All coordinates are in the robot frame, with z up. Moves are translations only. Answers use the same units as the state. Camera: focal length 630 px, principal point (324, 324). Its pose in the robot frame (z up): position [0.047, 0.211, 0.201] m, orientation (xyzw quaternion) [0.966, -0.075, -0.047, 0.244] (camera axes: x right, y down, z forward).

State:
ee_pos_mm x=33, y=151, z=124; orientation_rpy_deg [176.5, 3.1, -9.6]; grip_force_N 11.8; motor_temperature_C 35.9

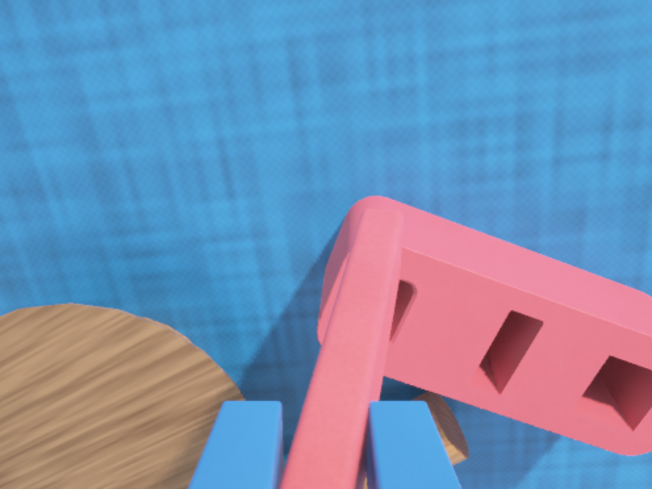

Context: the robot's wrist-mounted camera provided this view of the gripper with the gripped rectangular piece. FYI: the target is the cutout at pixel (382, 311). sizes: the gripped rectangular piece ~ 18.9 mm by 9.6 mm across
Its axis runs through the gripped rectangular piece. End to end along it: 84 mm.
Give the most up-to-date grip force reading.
11.8 N
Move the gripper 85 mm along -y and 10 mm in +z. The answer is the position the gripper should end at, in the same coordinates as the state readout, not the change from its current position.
x=33, y=66, z=134
